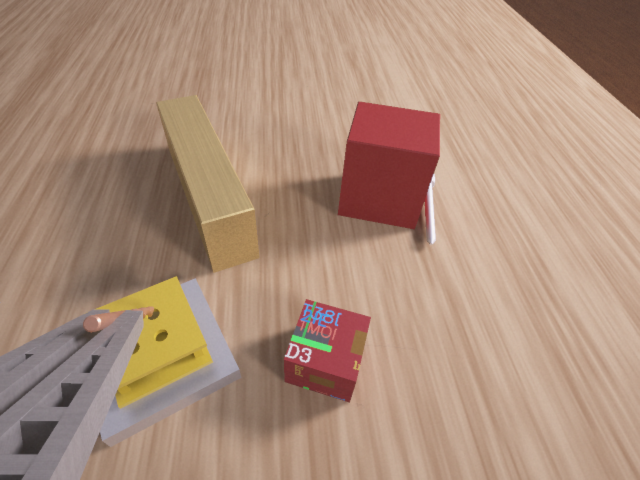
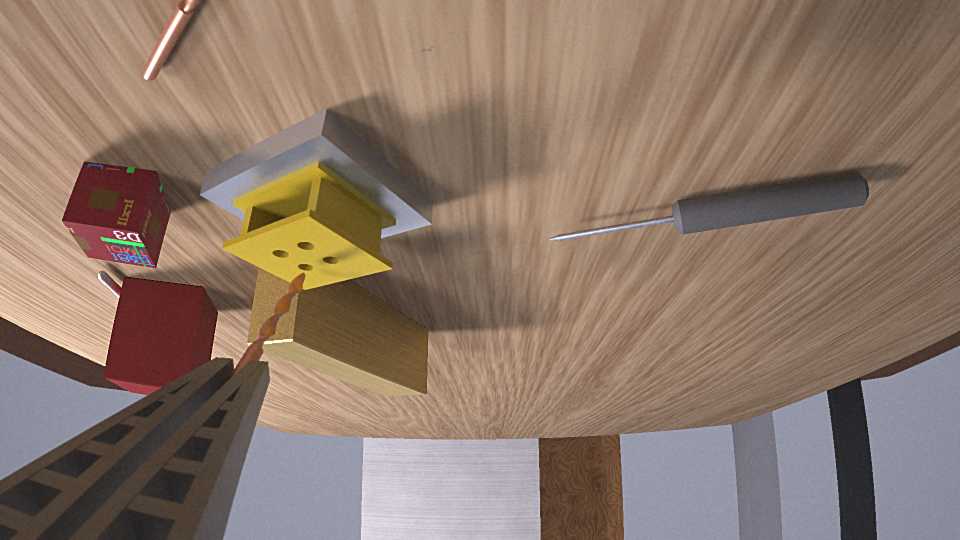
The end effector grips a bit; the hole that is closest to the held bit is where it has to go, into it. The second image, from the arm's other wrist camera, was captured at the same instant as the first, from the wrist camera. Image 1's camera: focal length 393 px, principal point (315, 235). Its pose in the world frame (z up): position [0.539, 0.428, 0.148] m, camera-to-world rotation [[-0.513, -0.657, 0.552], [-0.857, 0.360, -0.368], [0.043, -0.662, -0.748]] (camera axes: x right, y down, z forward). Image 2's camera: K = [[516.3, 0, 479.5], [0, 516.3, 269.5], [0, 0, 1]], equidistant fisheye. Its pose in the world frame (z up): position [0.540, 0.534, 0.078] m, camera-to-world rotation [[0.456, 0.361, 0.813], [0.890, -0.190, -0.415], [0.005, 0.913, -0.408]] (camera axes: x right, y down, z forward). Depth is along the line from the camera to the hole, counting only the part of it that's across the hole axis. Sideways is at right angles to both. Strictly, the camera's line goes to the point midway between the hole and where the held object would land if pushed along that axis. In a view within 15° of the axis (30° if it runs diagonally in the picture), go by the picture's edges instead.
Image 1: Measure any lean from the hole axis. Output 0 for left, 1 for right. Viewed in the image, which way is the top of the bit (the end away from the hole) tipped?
0
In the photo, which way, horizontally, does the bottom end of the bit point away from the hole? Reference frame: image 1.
Right
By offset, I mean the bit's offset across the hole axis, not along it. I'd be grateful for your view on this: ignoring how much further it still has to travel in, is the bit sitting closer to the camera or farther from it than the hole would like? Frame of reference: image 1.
closer
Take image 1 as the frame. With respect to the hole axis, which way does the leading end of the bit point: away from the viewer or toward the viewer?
away
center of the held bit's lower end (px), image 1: (150, 311)
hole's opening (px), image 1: (153, 314)
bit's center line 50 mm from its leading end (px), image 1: (96, 322)
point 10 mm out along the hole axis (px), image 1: (145, 298)
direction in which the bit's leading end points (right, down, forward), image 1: [-0.17, 0.14, 0.98]
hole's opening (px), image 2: (305, 267)
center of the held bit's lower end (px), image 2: (302, 277)
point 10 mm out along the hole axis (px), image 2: (301, 302)
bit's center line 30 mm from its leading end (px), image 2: (255, 351)
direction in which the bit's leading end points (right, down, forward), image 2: [0.09, -0.53, 0.84]
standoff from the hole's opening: 3.5 mm
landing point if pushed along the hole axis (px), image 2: (303, 265)
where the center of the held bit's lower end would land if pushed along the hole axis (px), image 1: (153, 316)
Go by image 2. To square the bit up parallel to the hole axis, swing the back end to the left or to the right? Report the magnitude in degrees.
right, 17 degrees
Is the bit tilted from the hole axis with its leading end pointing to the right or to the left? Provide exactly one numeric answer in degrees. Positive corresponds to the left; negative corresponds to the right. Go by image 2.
-17
